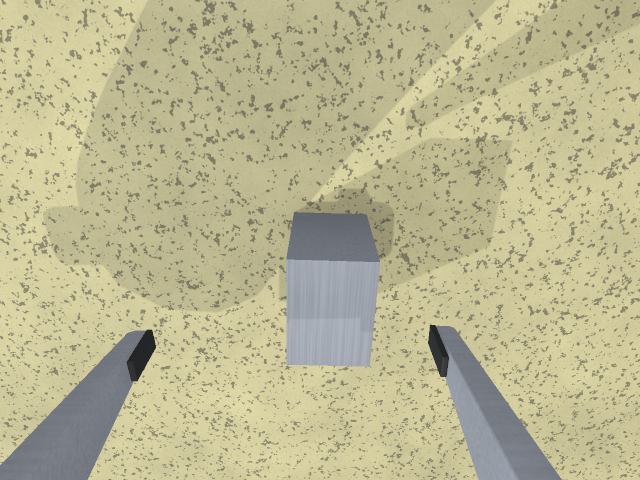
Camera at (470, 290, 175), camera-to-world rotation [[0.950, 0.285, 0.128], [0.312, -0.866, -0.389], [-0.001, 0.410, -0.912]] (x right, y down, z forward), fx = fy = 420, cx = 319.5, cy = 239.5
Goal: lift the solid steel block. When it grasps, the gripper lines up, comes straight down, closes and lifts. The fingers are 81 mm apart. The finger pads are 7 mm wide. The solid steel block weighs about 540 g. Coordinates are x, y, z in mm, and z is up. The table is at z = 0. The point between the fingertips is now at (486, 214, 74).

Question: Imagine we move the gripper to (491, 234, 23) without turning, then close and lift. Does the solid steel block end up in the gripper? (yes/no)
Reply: no

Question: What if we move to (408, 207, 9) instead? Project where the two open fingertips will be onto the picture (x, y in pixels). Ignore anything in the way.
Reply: (23, 209) and (215, 205)

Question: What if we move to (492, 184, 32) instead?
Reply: (195, 336) and (389, 333)

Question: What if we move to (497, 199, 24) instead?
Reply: (218, 299) and (410, 296)
